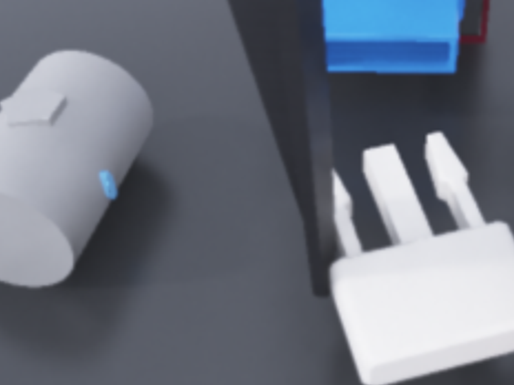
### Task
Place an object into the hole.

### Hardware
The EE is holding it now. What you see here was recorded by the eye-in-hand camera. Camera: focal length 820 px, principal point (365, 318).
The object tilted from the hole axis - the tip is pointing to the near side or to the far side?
Near side
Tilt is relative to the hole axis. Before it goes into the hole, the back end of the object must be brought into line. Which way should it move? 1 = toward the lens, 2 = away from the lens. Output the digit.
1
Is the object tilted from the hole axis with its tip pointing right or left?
Left
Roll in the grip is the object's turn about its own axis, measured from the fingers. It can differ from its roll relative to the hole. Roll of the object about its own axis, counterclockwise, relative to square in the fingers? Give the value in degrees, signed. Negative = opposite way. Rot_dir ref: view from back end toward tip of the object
-1.6
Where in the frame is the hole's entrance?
(385, 54)
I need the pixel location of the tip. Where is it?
(378, 157)
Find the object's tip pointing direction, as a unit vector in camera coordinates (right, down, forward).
[-0.28, -0.80, 0.53]
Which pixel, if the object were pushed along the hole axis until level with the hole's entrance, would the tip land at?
(385, 54)
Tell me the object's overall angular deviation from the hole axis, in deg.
20.7
